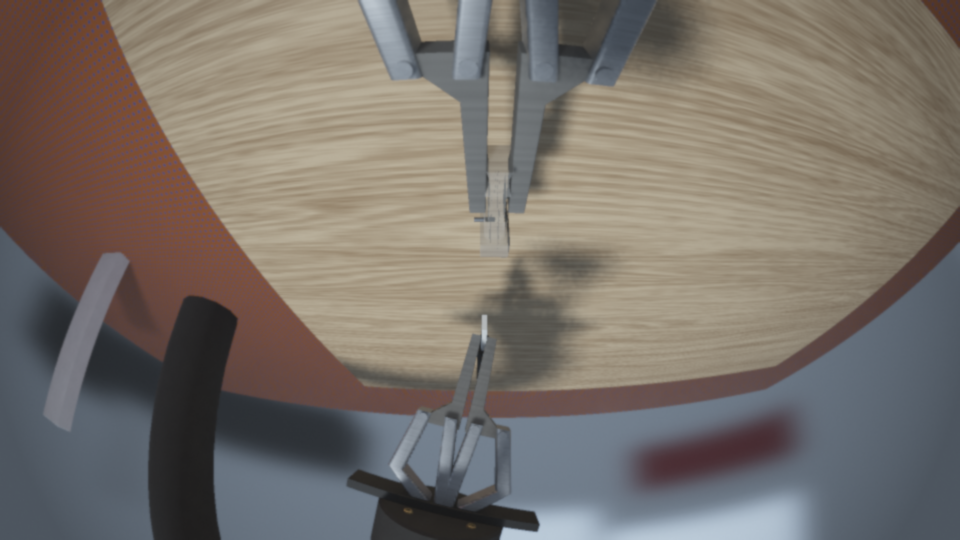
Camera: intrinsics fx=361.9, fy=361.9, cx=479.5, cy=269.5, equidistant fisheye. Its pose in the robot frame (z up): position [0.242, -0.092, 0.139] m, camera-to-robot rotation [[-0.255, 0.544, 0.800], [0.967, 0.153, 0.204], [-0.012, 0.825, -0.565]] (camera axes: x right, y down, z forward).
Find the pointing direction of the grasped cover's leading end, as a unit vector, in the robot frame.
[0.97, 0.24, -0.09]
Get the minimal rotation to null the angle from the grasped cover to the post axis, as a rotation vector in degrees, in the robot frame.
[0, 0, 0]
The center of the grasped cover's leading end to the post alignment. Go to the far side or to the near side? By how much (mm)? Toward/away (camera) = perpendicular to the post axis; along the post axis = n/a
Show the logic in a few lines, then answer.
Leading end at (493, 239), post at (484, 322)
Gap along the axis ≈ 56.1 mm
Pushed straight on, it lands at (489, 299)
Its miss has a component of 23.2 px to the far side
Scale that way ≈ 1.78 px/mm
Offset = 23.2 / 1.78 = 13.0 mm
So: near side, 13.0 mm
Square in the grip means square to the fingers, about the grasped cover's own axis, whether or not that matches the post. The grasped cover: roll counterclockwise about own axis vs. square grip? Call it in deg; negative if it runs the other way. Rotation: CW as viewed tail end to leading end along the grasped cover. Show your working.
Across its leading end, its midline runs from (479, 239) to (507, 239)
Square in the fingers, that would run from (479, 239) to (507, 239)
So it's rolled about 0°
So: 0
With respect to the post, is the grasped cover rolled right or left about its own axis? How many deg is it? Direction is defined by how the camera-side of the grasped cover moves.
0°
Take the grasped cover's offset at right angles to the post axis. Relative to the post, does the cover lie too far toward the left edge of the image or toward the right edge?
It lies too far toward the right edge.
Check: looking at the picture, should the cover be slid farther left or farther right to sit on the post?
Farther left
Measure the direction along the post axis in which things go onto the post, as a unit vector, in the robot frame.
[0.97, 0.24, -0.09]
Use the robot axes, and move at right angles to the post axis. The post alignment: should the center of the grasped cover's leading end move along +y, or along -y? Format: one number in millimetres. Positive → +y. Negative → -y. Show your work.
Move right ≈ -1.5 mm, along [-0.24, 0.97, 0.06]
Move to the far side ≈ -13.0 mm, along [-0.11, 0.03, -0.99]
y: -1.5 × 0.97 + -13.0 × 0.03 = -1.8 mm
So: -1.8
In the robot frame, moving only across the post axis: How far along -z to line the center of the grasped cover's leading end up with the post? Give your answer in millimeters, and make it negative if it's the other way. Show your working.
Move right ≈ -1.5 mm, along [-0.24, 0.97, 0.06]
Move to the far side ≈ -13.0 mm, along [-0.11, 0.03, -0.99]
z: -1.5 × 0.06 + -13.0 × -0.99 = 12.8 mm
So: -12.8
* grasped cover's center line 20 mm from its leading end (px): (496, 207)
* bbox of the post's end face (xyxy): [482, 315, 487, 329]
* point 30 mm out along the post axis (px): (486, 298)
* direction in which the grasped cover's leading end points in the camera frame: [-0.01, 0.48, 0.87]
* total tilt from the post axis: 0°
